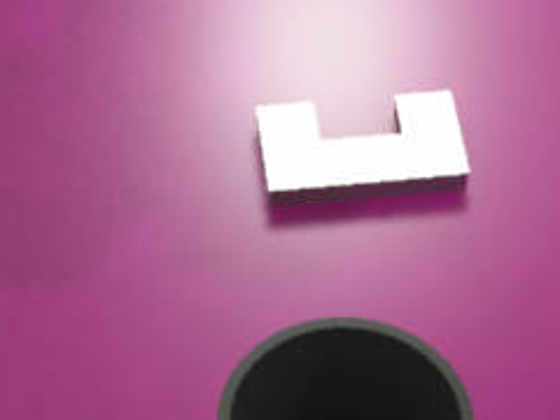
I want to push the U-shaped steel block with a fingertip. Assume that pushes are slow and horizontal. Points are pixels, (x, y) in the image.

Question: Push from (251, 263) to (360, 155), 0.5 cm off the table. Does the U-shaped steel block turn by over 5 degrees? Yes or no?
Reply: Yes
